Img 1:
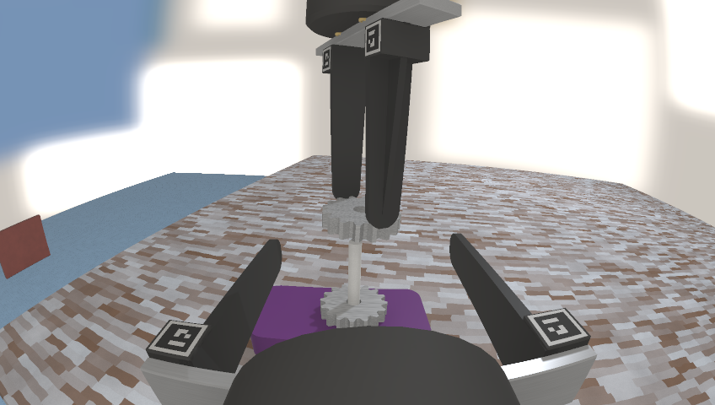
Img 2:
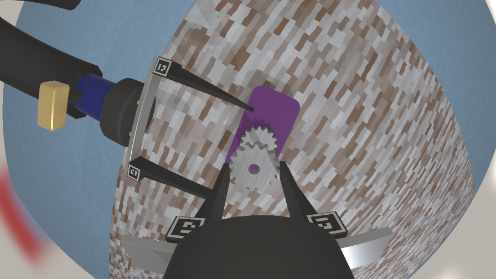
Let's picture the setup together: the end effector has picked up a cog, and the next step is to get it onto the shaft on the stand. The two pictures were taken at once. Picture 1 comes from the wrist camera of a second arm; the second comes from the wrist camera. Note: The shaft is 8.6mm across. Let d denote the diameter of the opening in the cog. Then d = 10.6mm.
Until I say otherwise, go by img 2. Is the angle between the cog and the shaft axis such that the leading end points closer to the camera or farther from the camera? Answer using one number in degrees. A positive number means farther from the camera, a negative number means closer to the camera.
-0.3
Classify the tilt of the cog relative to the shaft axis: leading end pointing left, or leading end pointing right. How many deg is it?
4.1 degrees right
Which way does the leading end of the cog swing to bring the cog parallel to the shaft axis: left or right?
Left
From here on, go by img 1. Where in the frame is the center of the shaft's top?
(355, 239)
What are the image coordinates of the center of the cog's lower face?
(360, 224)
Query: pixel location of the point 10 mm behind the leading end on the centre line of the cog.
(361, 209)
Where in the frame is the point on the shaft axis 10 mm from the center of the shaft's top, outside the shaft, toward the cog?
(355, 225)
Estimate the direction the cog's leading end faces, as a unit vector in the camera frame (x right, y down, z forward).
[-0.07, 0.93, 0.35]
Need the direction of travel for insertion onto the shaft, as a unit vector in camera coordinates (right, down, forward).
[-0.03, 0.95, 0.30]
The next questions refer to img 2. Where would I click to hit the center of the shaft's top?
(260, 159)
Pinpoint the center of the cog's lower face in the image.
(254, 164)
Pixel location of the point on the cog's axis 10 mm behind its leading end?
(254, 169)
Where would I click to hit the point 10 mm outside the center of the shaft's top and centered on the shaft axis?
(260, 163)
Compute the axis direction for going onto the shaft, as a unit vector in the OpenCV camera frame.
[0.01, -0.29, 0.96]
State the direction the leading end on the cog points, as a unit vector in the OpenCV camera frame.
[0.08, -0.30, 0.95]
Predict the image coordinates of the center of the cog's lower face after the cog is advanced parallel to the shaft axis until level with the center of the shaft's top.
(254, 160)
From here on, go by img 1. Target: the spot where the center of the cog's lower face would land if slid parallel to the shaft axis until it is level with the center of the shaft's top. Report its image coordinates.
(360, 243)
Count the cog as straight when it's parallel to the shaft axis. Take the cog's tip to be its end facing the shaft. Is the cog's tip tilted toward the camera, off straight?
No.
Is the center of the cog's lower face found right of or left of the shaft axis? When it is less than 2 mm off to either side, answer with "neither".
Right
